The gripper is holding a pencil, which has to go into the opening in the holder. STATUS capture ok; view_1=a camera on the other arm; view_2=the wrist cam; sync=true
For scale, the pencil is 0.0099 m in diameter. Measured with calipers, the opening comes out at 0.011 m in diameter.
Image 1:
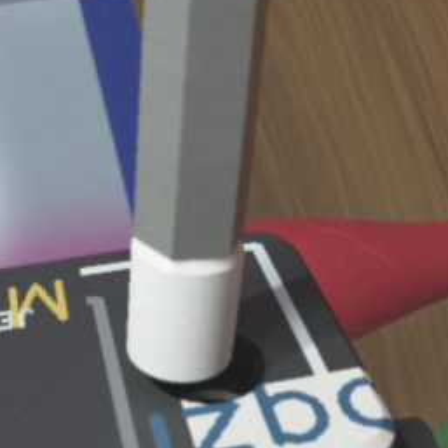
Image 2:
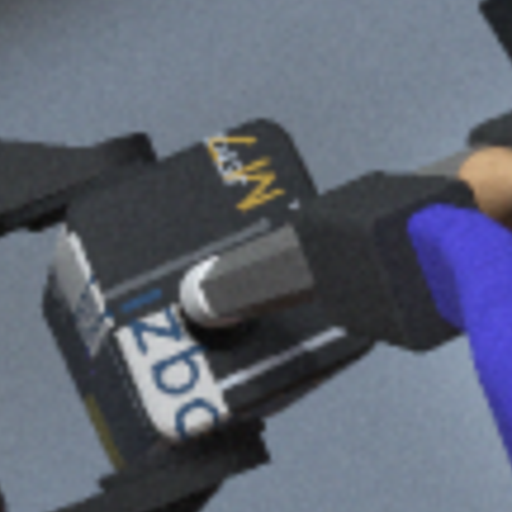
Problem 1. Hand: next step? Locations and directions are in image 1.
Swing the pencil's rear end 6.2° left and 3.5° toward the camera, pivoting on its leading end. Move the pencil 2.9 mm right. Then guide it straight in.

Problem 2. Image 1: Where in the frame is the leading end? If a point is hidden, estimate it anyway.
(178, 357)

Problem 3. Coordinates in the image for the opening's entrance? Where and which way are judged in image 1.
(209, 359)

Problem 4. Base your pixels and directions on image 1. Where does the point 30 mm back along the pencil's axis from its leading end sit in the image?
(204, 51)

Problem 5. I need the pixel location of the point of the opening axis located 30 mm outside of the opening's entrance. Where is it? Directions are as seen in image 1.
(201, 62)

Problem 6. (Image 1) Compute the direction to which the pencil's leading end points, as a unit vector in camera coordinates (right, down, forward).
[-0.04, 0.83, 0.56]

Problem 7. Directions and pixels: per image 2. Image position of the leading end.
(212, 294)

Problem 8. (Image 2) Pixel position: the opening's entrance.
(218, 313)

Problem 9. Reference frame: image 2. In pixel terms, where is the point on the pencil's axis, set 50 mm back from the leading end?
(297, 264)

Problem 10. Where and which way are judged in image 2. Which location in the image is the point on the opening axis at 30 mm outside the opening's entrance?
(248, 278)

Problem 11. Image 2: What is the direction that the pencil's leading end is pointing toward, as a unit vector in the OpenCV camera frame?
[-0.20, 0.16, 0.97]

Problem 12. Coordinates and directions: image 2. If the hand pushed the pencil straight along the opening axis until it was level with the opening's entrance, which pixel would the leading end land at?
(211, 295)

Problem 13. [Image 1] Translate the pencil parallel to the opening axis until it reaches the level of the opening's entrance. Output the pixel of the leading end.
(179, 362)
